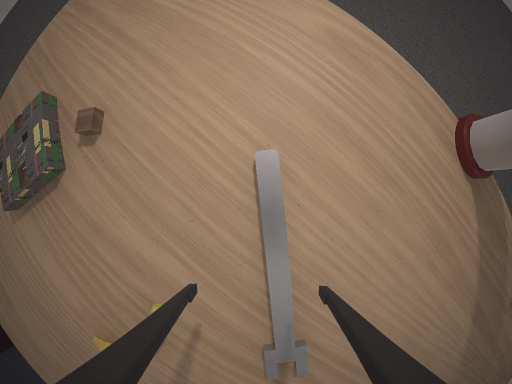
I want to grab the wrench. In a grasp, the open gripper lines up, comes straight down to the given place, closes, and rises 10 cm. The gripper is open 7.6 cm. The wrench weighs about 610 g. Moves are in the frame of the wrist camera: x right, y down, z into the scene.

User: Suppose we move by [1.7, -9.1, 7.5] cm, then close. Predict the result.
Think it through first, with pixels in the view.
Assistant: Open fingertips: [234, 158] and [316, 160]
Their height above the table: 0.9 cm
Way in: clear.
The fingers overlap it by 0.3 cm from their tips.
Width at the pads: 2.1 cm
Once gripped, the pads press on it head-on.
Weight: about 610 g
Center of mass: [280, 294], 13.1 cm horizontally from the middle of where it's gripped
That's more twist than the pads can resist.
Answer: It swings in the fingers, since they grip too far from its center of mass.
